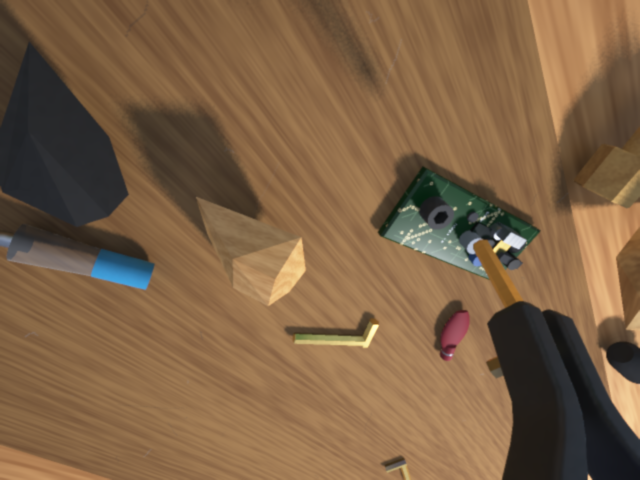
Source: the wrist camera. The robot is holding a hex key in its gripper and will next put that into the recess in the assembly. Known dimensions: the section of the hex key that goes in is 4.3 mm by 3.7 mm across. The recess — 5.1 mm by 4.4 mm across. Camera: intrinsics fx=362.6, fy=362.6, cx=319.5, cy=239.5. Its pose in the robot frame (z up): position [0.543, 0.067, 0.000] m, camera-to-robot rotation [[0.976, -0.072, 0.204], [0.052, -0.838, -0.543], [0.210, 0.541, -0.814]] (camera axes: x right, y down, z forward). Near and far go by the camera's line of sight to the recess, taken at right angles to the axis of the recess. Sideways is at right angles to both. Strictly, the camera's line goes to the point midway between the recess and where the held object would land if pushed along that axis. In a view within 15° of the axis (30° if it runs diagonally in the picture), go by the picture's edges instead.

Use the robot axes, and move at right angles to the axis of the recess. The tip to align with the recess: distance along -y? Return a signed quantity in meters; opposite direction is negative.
0.0018
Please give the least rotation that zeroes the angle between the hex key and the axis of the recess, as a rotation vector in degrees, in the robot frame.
[-11, 6, 0]
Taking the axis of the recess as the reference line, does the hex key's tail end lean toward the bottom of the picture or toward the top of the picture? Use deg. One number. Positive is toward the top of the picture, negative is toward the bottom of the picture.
-12.6
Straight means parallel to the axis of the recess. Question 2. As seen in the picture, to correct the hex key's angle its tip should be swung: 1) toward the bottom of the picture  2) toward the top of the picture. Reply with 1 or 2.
1
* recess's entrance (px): [440, 217]
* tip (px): [479, 244]
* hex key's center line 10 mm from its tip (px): [495, 272]
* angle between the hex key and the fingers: 9.0°
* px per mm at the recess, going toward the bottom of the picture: 3.4
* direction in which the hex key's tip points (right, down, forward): [-0.08, -0.70, 0.71]
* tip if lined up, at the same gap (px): [472, 250]
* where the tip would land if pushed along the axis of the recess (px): [446, 212]
